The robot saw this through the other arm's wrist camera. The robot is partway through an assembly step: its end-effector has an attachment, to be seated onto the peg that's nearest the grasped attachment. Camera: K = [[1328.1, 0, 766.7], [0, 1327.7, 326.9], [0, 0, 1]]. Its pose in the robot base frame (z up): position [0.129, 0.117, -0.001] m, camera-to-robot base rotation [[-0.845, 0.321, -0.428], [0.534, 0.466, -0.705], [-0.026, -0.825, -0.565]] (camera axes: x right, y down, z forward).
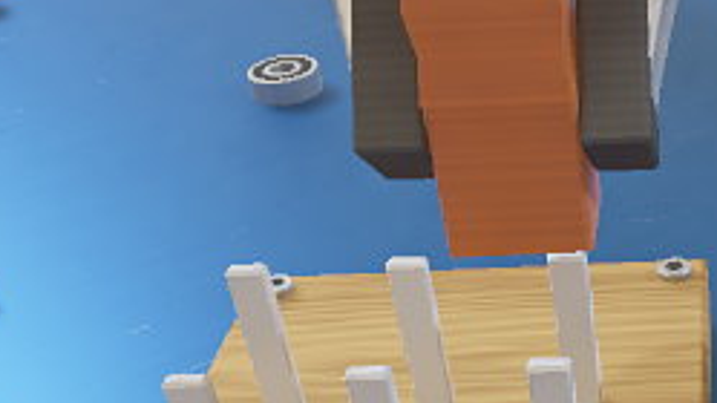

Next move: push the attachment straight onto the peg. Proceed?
Yes. It's lined up and straight, so guide it straight on.
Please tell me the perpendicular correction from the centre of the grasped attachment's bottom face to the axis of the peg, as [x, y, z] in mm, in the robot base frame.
[0.0, 0.0, 0.0]
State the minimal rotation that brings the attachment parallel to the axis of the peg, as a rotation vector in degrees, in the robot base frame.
[0, 0, 0]
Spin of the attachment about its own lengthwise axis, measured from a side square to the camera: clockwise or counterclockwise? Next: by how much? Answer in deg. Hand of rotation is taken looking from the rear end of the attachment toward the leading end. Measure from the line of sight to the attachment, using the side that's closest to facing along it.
clockwise, 10°
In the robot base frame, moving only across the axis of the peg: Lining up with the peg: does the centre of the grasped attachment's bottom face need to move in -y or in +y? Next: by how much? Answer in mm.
0.0 mm
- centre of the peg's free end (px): (548, 362)
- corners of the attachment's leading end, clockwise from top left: (466, 201), (601, 195), (593, 253), (448, 259)
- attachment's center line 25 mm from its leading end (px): (497, 17)
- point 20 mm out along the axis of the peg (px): (527, 220)
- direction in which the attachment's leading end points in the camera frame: [0.03, 0.82, 0.57]
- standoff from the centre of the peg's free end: 19.2 mm
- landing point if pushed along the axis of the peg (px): (548, 362)
